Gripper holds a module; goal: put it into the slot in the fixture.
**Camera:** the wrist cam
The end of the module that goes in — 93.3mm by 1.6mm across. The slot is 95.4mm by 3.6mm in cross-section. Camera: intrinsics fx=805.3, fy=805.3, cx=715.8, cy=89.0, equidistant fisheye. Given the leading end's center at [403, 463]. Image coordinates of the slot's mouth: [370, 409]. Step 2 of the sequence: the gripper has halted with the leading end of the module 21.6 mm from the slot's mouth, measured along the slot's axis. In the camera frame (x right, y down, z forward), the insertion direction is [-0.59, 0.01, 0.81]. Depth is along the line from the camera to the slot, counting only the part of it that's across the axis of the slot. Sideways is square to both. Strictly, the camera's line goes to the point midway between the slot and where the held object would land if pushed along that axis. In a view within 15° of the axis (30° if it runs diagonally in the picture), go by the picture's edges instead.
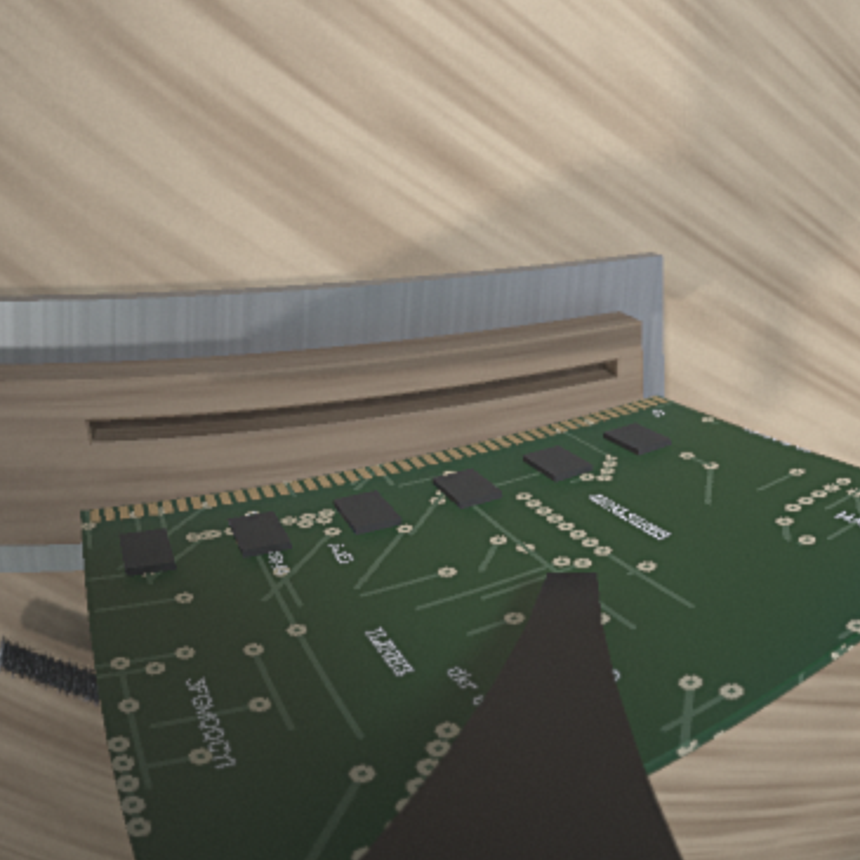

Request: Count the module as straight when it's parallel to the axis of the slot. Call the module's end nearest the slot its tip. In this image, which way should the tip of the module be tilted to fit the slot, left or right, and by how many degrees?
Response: Right, 7 degrees

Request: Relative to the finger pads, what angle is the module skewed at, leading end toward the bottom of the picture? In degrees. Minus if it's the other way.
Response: 0
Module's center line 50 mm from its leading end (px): [609, 637]
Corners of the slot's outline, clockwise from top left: [91, 422], [616, 360], [616, 378], [95, 443]
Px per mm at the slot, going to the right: 5.8
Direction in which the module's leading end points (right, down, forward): [-0.68, 0.03, 0.73]
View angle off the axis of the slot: 24 degrees
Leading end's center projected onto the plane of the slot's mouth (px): [369, 411]
